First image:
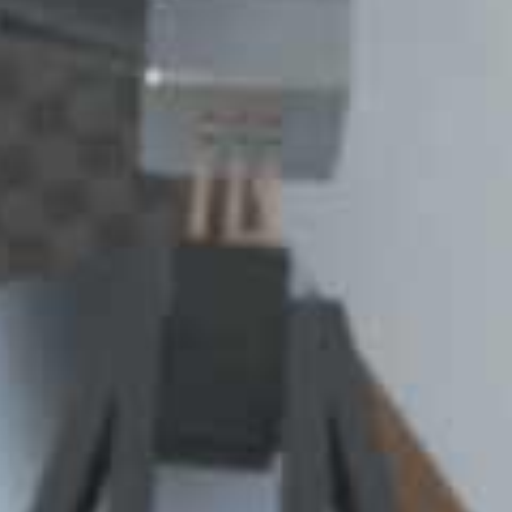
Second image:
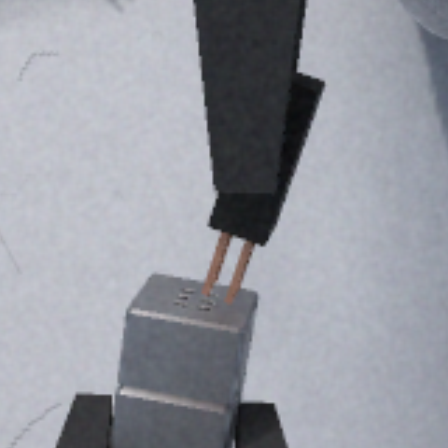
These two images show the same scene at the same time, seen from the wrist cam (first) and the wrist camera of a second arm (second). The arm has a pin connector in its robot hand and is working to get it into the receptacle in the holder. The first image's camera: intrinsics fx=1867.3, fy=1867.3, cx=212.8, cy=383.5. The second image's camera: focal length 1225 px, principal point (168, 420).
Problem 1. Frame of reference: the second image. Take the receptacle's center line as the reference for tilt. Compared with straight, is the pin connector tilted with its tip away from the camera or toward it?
It's tilted with its tip away from the camera.
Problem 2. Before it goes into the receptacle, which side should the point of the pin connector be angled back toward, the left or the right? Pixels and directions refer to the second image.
It should be angled back toward the right.
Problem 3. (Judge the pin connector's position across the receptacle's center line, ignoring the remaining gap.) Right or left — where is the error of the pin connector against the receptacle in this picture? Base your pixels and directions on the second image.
Right
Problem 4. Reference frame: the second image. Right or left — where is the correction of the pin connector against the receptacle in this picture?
Left
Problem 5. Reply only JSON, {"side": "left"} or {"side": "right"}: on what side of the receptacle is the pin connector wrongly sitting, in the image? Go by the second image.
{"side": "right"}
